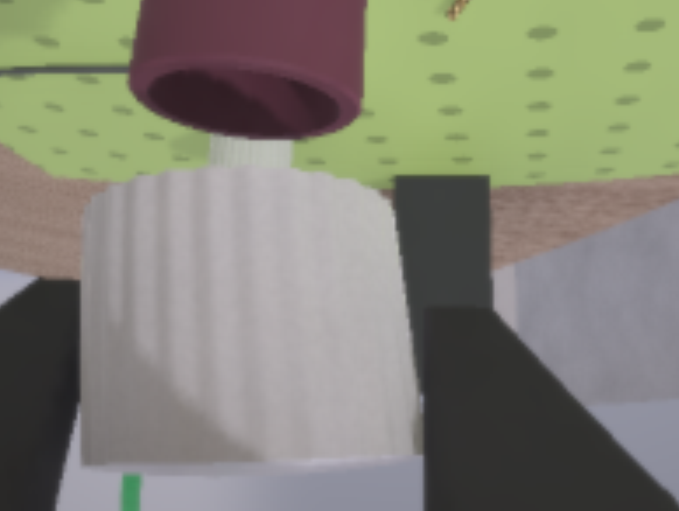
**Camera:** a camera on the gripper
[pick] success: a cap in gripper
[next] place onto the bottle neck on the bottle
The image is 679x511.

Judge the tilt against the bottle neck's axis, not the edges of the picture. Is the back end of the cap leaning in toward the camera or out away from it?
toward
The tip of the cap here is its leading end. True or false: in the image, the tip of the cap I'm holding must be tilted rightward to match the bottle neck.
True
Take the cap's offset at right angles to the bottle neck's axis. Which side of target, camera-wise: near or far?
Far.
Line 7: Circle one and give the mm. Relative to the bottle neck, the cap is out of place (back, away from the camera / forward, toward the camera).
Back, away from the camera, 2.1 mm
